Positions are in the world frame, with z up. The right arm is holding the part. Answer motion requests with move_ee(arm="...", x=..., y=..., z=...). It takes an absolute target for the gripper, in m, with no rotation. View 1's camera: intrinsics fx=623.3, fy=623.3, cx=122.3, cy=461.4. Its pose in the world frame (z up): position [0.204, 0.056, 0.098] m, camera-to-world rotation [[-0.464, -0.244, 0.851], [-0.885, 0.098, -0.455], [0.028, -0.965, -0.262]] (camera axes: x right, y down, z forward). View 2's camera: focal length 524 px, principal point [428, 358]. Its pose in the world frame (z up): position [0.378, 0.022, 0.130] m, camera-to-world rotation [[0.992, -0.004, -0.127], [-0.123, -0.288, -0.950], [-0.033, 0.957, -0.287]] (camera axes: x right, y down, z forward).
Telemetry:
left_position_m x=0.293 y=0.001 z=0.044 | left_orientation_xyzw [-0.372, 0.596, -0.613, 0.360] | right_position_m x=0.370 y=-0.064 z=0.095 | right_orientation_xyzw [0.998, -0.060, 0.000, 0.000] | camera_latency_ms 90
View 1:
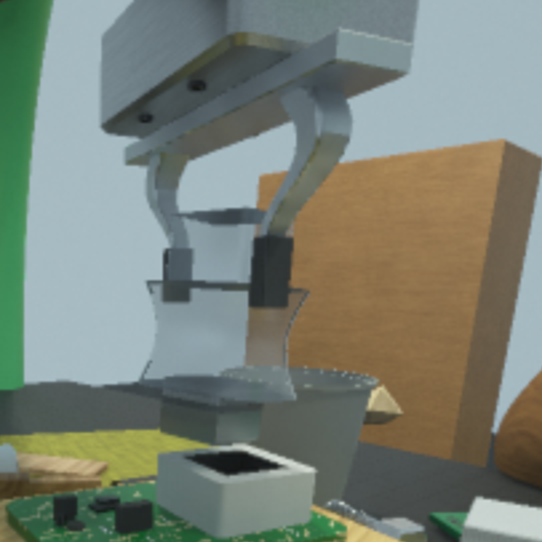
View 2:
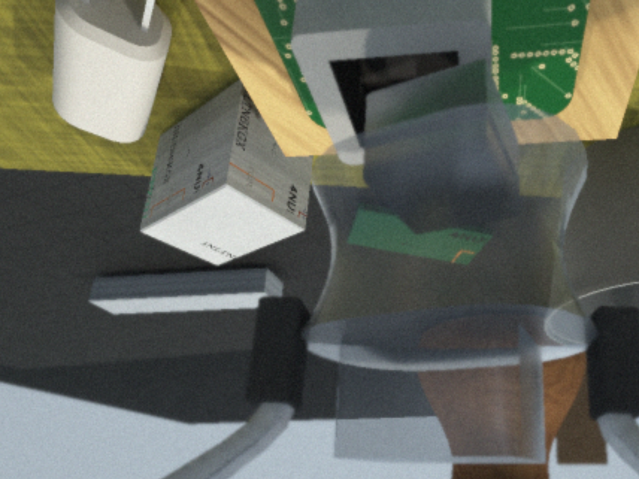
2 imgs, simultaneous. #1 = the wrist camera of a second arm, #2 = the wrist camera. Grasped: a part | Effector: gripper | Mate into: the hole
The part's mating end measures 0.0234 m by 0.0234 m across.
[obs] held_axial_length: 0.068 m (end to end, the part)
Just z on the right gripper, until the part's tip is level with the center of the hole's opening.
move_ee(arm="right", x=0.370, y=-0.064, z=0.089)

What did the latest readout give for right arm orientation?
[0.998, -0.060, 0.000, 0.000]

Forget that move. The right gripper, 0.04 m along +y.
move_ee(arm="right", x=0.370, y=-0.024, z=0.095)
